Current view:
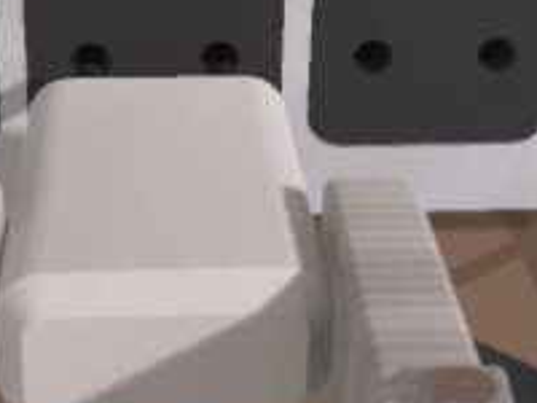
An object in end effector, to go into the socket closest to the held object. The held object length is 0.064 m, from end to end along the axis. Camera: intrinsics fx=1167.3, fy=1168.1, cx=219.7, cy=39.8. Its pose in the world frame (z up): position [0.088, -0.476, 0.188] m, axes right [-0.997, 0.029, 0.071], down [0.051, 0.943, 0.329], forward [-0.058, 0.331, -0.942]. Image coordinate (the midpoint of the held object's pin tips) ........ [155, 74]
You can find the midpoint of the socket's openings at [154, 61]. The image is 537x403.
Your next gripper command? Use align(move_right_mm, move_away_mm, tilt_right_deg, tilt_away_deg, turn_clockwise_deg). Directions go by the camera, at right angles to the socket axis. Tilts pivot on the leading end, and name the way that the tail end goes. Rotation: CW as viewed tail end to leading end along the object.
align(0.0, 0.5, 0, 0, 0)
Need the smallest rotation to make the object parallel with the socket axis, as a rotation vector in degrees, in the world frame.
[0, 0, 0]
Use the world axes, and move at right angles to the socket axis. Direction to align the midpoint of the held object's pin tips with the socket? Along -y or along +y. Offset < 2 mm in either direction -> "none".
none
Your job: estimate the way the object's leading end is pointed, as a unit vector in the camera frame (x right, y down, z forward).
[-0.07, -0.39, 0.92]
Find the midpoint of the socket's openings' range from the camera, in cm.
17.3 cm
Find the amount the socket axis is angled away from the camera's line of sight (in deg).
24 deg
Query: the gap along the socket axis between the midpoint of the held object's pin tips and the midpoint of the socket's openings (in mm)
6 mm
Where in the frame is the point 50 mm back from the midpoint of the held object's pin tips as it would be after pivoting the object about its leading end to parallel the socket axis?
[165, 278]
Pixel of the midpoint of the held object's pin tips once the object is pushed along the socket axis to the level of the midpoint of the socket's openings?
[154, 58]
